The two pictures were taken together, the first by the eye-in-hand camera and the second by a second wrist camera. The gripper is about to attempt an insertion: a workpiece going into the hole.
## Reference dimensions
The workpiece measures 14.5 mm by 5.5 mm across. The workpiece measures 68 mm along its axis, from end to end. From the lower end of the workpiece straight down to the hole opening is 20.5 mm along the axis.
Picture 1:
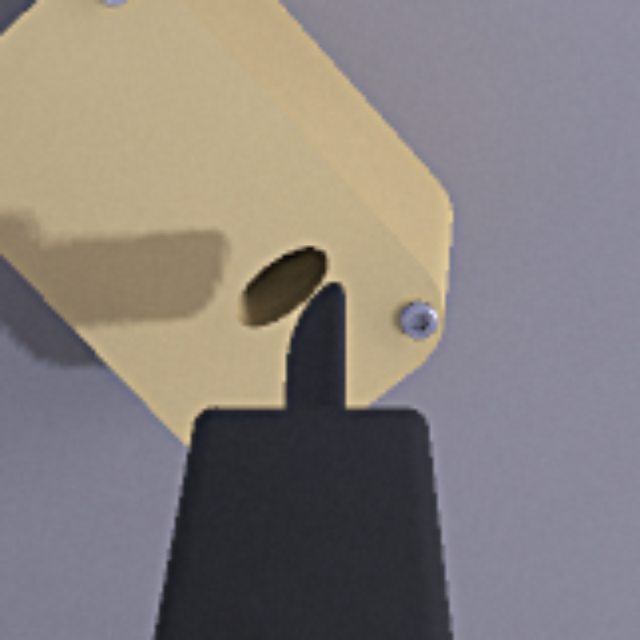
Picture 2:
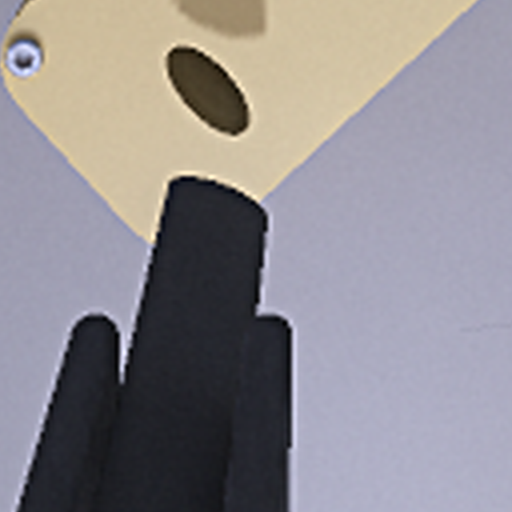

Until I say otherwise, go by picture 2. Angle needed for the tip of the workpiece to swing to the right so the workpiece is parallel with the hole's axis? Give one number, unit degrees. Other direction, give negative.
-2
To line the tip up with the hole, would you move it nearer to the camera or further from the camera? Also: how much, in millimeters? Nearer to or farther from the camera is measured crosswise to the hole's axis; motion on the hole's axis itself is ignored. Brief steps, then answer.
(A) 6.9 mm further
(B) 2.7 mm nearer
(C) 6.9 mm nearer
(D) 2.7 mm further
Picture 2: tip at [218, 199], hole at [208, 90]
Picture 1: tip at [316, 327], hole at [281, 287]
Let g be the gap along the axis, d the offset away from picture 2's camera, and s the offset to the right in picture 2
s ≈ 3.2 mm
In picture 2 it looks 13.5 mm out along the axis: 0.34 g + 0.94 d - 0.02 s = 13.5
In picture 1 it looks 3.2 mm out along the axis: 0.37 g - 0.23 d - 0.9 s = 3.2
Solving: g = 20.7 mm, d = 6.9 mm
Answer: C
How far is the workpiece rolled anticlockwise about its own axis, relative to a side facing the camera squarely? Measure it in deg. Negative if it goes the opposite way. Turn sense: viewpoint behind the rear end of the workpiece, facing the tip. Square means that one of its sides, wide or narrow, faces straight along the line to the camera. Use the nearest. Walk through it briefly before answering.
Across its tip, its midline runs from [176, 182] to [261, 216]
Square to the camera, that would run from [173, 192] to [264, 206]
So it's rolled about 14° clockwise
Answer: -14
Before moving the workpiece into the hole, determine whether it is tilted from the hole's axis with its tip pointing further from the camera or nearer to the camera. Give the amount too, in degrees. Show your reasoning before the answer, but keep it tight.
Tip at [218, 199]
50 mm back along its center line: [173, 459]
If it were straight, that would be at [199, 411]
The difference has a component of 50.3 px further from the camera
At about 9.91 px/mm, that's 50.3 / 9.91 = 5.1 mm
Its rear end leans asin(5.1 / 50) = 6° that way, so its tip points nearer to the camera
Answer: 6° nearer
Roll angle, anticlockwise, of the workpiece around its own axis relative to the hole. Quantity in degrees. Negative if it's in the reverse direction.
25
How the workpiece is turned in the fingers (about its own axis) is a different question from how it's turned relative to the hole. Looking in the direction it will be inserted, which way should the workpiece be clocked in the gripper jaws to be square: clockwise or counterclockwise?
Counterclockwise
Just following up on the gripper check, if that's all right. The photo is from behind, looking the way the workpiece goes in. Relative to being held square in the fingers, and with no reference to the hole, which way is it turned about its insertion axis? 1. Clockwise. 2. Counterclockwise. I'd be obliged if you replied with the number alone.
1
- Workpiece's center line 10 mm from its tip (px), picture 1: [315, 362]
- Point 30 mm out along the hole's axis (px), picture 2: [197, 175]
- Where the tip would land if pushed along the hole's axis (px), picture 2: [224, 139]
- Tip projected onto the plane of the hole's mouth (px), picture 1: [332, 273]
